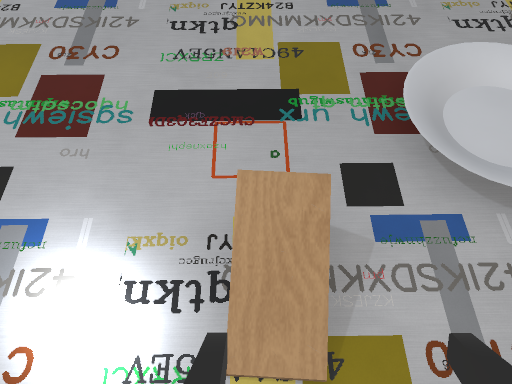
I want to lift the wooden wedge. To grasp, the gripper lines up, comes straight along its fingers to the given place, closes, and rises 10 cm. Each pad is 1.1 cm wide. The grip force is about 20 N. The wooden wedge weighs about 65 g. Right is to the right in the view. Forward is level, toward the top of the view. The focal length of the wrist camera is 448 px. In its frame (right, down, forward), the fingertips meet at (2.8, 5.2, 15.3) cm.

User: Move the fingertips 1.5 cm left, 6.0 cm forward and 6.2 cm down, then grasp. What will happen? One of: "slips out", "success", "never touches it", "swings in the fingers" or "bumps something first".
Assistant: success

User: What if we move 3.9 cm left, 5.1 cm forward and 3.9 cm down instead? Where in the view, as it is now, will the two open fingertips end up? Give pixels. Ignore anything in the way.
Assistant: (153, 265) and (310, 265)

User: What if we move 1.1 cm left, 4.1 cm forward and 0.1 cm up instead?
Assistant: (204, 240) and (395, 240)

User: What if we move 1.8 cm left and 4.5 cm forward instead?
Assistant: (185, 230) and (372, 231)

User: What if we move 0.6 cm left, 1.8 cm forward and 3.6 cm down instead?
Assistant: (219, 330) and (395, 331)

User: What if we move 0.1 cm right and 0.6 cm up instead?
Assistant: (228, 338) and (456, 338)

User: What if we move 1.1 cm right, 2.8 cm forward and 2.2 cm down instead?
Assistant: (258, 294) and (438, 294)
